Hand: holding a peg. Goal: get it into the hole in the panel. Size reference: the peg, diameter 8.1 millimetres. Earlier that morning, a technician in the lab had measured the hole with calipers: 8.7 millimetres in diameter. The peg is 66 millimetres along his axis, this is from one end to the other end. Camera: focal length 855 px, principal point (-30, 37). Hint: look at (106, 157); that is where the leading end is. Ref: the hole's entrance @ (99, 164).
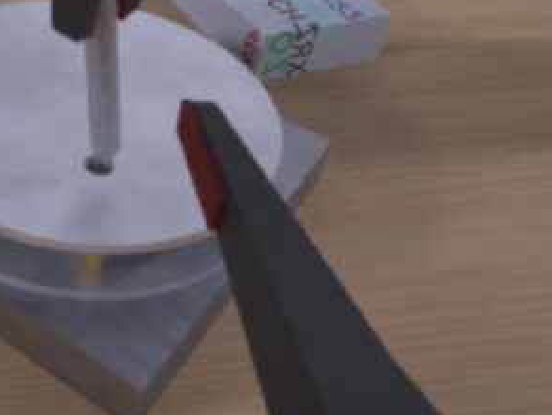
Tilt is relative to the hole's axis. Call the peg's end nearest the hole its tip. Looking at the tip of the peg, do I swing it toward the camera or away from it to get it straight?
Toward

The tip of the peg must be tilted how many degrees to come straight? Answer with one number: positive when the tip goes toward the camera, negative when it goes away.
+7.2°

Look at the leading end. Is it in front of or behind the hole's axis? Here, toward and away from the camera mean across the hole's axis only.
In front

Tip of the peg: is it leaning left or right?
Right.

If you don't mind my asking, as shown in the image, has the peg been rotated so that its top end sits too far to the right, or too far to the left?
Its top end sits 7.8° too far to the left.

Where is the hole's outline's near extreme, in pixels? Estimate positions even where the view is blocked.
(97, 175)

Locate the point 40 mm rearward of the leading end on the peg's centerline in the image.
(100, 42)

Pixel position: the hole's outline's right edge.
(114, 167)

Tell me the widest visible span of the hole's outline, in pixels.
32 px

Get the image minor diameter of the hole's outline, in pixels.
20 px

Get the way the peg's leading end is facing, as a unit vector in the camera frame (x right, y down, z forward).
[0.13, 0.78, 0.62]

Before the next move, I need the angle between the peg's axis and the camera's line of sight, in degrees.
43.1°

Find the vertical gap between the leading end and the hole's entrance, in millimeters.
7.1 mm

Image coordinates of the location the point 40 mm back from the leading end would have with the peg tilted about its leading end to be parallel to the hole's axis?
(125, 32)

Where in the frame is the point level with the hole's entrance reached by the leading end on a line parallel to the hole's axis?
(103, 177)
